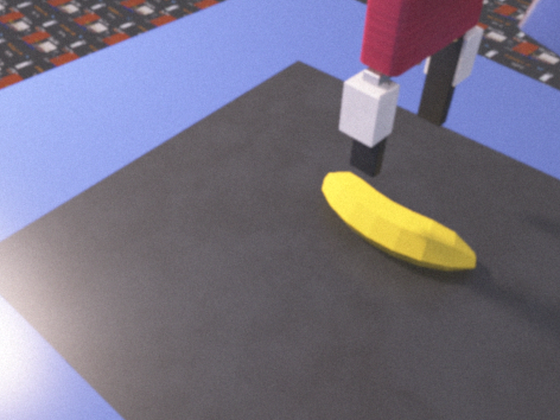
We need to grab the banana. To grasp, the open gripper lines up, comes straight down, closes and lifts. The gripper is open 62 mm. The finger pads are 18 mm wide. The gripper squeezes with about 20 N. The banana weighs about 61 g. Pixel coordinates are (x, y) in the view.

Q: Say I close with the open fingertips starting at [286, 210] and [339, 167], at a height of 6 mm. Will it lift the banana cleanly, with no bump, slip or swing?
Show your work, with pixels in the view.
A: Way in: clear.
The fingers overlap it by 13 mm from their tips.
They meet a corner or a slope.
That's too steep for friction to hold.
Answer: No
